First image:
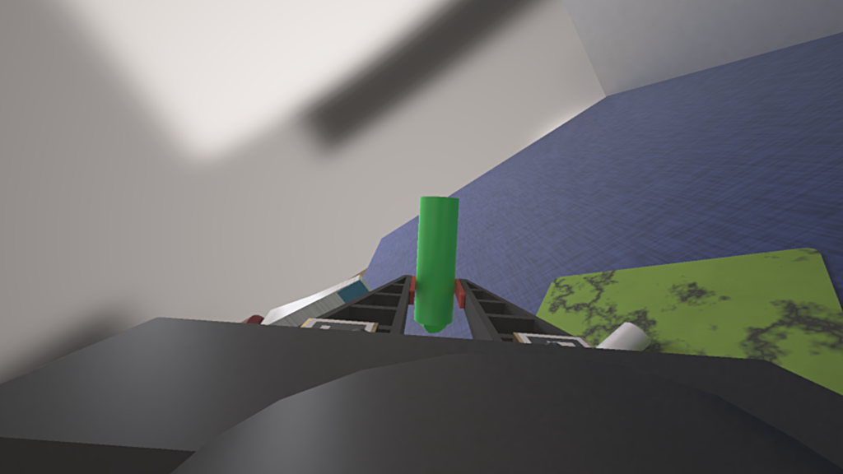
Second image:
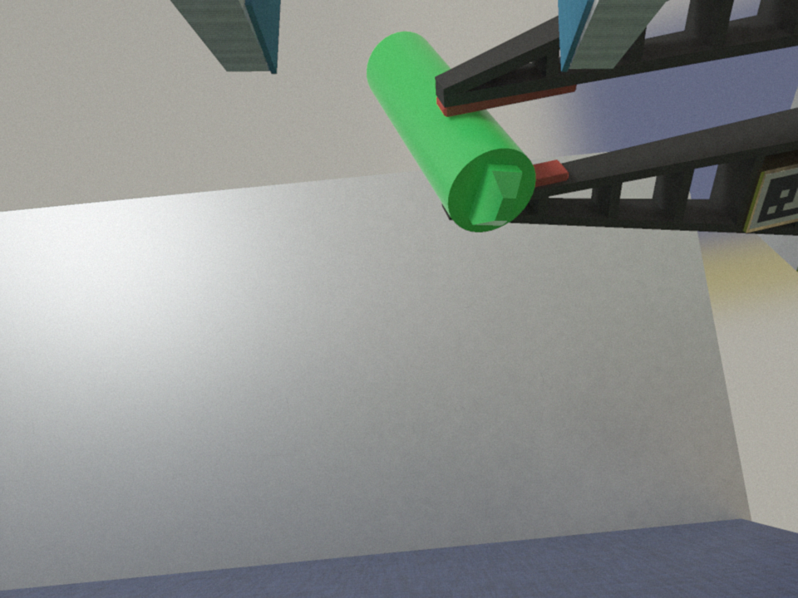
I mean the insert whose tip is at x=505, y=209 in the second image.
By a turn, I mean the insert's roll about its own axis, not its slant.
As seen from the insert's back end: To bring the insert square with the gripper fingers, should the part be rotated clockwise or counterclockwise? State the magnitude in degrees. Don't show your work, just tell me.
Clockwise, 19 degrees

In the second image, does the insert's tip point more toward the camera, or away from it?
Toward
